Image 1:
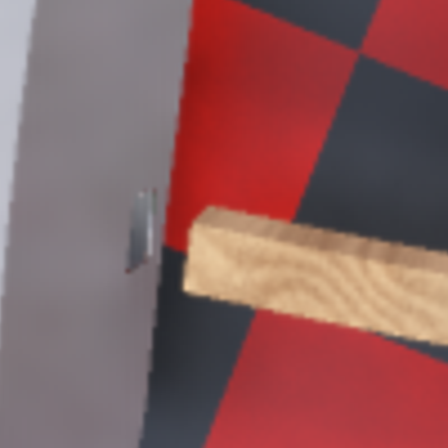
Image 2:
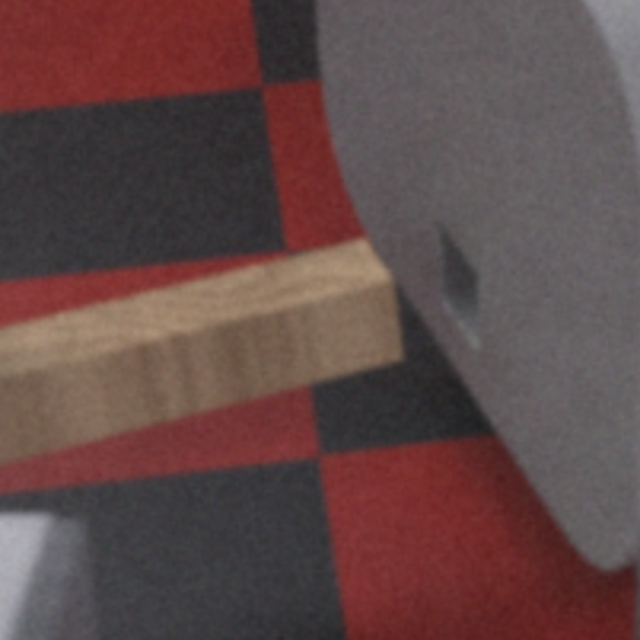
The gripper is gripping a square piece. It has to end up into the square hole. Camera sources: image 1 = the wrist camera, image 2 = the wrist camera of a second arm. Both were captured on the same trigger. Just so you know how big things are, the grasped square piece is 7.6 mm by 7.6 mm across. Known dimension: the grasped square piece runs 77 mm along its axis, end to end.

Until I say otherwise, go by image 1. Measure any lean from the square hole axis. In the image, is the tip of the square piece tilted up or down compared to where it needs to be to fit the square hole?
up

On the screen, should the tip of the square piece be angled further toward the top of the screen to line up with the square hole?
No

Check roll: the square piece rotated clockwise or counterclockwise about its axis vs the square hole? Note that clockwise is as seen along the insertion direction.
Counterclockwise
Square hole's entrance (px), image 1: (141, 229)
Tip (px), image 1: (196, 247)
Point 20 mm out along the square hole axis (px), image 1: (321, 259)
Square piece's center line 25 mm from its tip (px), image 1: (424, 294)
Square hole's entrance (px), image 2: (458, 285)
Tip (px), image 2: (383, 298)
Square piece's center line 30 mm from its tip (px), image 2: (27, 389)
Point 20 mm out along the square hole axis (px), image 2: (230, 347)
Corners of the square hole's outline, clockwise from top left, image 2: (438, 220), (476, 273), (477, 351), (440, 297)
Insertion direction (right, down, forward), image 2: [0.91, -0.25, 0.32]
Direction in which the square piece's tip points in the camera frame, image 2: [0.93, -0.24, 0.27]
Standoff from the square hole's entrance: 6.3 mm
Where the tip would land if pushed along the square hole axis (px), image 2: (453, 279)
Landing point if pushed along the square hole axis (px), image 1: (140, 238)

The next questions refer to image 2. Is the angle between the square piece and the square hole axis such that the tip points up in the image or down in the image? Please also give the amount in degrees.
Down, 1 degree
